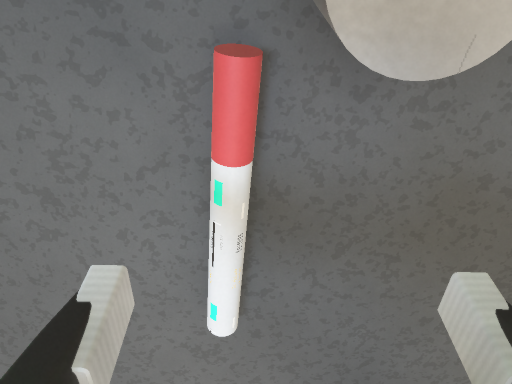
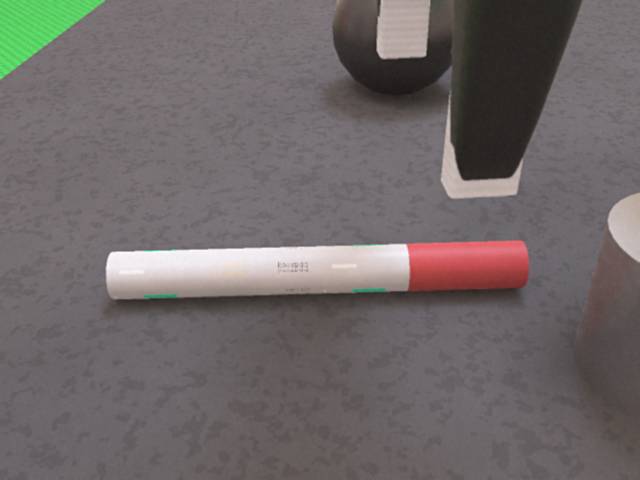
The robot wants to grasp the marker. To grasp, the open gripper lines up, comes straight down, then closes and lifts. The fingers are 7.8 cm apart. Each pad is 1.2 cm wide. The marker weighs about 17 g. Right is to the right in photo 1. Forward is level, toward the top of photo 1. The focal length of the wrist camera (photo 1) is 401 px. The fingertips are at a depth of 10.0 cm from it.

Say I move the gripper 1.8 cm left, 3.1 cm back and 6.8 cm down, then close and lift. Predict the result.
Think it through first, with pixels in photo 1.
Open fingertips: (143, 218) and (324, 222)
Their height above the table: 0.6 cm
Way in: clear.
The fingers overlap it by 1.0 cm from their tips.
Width at the pads: 1.6 cm
Once gripped, the pads press on it head-on.
Weight: about 17 g
Center of mass: (228, 217), 0.3 cm horizontally from the middle of where it's gripped
The pads can hold that.
Answer: It's held firmly, and lifts cleanly.
